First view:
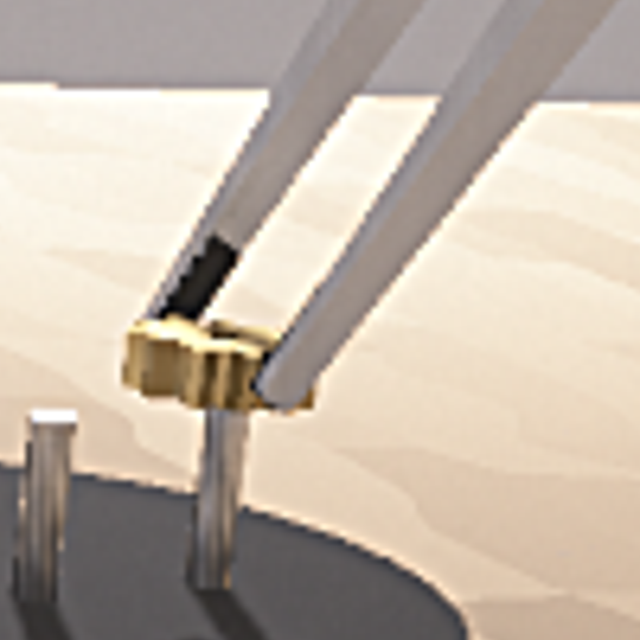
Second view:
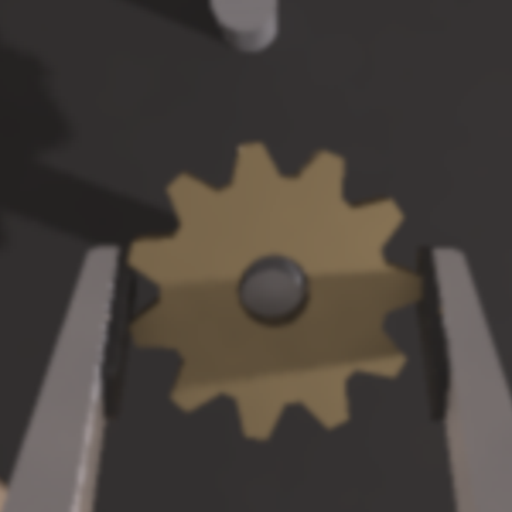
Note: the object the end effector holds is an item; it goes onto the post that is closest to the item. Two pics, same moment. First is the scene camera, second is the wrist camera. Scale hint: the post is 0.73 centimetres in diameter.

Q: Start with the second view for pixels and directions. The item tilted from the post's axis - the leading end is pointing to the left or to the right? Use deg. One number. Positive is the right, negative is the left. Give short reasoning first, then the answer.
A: Leading end at (271, 281)
10 mm back along its center line: (274, 291)
If it were straight, that would be at (270, 289)
The difference has a component of 3.9 px to the right
At about 9.67 px/mm, that's 3.9 / 9.67 = 0.4 mm
Its back end leans asin(0.4 / 10) = 2° that way, so its leading end points to the left
Answer: -2

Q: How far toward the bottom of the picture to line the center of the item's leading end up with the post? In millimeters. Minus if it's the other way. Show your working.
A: Leading end at (271, 281), post at (271, 302)
Gap along the axis ≈ 2.0 mm
Pushed straight on, it lands at (271, 279)
Its miss has a component of 22.8 px toward the top of the picture
Scale that way ≈ 8.95 px/mm
Offset = 22.8 / 8.95 = 2.5 mm
Answer: +2.5
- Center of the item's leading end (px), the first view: (217, 394)
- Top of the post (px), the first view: (228, 406)
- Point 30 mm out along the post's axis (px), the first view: (252, 220)
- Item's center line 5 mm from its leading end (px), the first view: (221, 363)
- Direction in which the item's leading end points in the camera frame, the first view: [-0.11, 0.96, 0.25]
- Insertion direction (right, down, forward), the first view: [-0.11, 0.95, 0.29]
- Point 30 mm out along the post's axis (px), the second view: (270, 334)
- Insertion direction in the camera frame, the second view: [0.01, 0.01, 1.00]
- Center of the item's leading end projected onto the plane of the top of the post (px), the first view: (215, 406)

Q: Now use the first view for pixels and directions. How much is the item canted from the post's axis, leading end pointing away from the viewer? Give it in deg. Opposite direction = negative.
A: -3

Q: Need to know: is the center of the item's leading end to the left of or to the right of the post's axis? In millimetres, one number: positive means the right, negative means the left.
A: -2.1

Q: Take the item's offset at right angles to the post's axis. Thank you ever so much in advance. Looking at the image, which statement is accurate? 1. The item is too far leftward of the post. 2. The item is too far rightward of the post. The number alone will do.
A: 1
